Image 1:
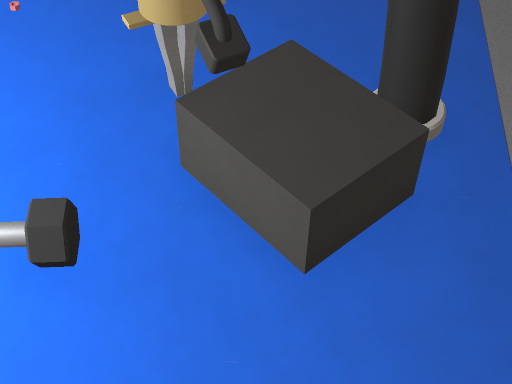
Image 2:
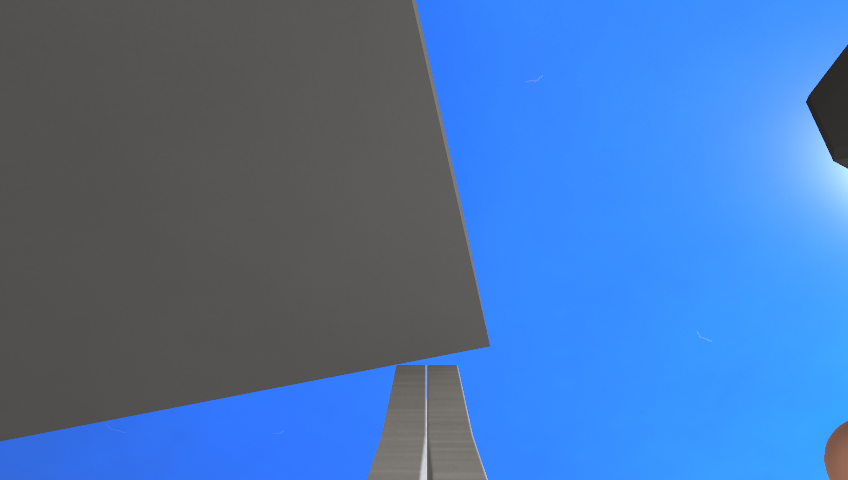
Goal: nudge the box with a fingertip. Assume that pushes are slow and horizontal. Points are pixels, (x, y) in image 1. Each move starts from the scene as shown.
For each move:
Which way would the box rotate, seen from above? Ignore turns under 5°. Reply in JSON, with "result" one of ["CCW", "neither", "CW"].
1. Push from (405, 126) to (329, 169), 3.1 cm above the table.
{"result": "CW"}
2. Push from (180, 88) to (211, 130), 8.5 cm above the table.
{"result": "CCW"}
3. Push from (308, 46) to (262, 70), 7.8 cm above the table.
{"result": "CCW"}
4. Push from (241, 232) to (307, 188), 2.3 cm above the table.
{"result": "CCW"}
